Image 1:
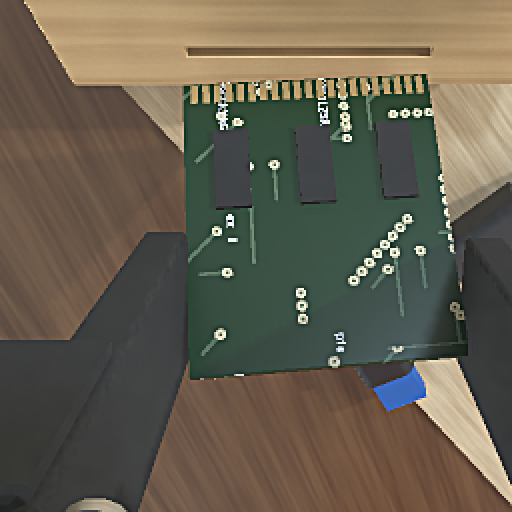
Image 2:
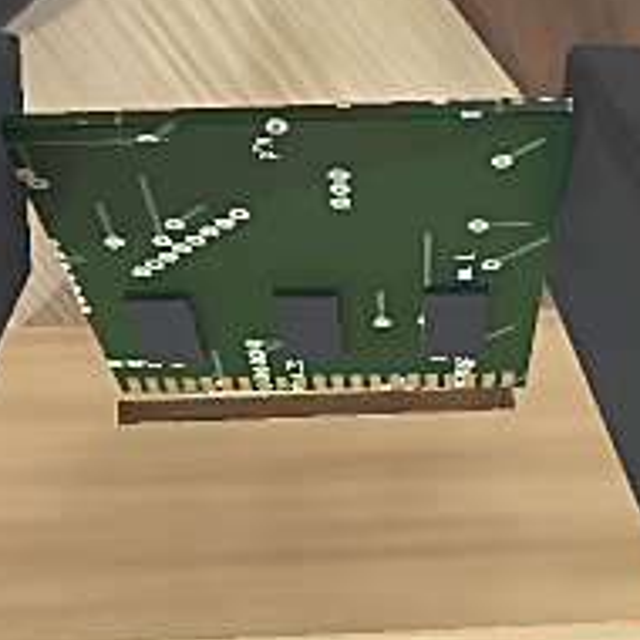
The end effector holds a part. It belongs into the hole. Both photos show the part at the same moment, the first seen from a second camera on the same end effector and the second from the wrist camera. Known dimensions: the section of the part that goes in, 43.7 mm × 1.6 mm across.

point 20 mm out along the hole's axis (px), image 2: [322, 328]
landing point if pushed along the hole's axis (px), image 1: [307, 52]
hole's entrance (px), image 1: [309, 52]
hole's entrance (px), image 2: [317, 403]
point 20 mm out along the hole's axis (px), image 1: [307, 149]
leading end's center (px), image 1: [306, 81]
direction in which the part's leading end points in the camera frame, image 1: [-0.10, -0.93, 0.36]
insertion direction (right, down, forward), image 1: [-0.01, -0.93, 0.37]
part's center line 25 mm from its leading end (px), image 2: [306, 277]
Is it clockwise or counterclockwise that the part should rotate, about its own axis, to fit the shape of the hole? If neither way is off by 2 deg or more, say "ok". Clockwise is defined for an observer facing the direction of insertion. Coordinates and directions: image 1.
counterclockwise
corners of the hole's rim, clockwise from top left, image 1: [184, 48], [432, 48], [430, 57], [187, 57]
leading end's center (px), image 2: [322, 383]
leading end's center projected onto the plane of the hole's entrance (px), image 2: [320, 404]
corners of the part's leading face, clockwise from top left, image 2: [127, 379], [521, 373], [522, 387], [125, 393]
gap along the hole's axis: 6 mm
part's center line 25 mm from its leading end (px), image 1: [318, 208]
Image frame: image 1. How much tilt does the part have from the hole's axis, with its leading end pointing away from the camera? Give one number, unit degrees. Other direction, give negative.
0
